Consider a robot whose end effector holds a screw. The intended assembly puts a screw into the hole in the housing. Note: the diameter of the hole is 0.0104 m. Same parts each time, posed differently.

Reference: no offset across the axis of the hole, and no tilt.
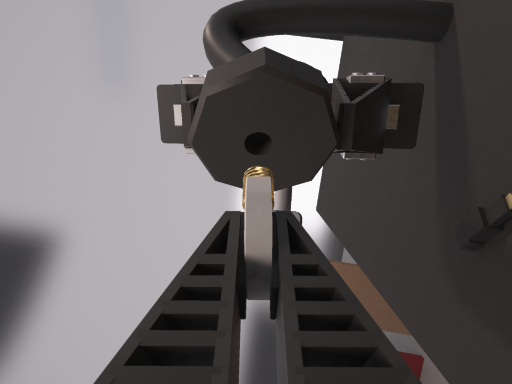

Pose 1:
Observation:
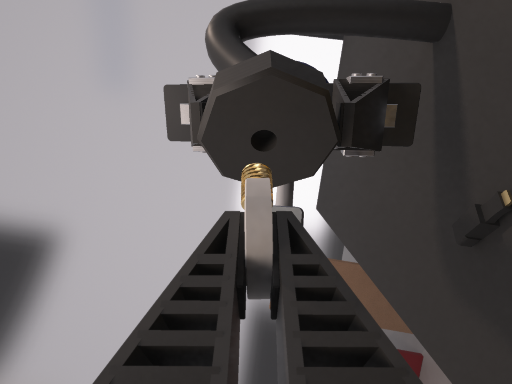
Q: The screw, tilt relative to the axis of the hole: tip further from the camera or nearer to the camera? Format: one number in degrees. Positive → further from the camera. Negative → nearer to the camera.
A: -3.5
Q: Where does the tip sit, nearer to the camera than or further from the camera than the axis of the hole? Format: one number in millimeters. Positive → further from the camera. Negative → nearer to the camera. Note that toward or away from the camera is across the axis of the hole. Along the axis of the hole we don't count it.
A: -5.2
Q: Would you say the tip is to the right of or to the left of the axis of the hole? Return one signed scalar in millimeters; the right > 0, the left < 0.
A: -2.7
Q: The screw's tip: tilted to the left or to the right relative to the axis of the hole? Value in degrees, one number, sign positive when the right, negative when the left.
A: -1.1
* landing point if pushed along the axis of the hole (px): (256, 129)
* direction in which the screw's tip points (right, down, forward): [-0.01, -0.76, 0.65]
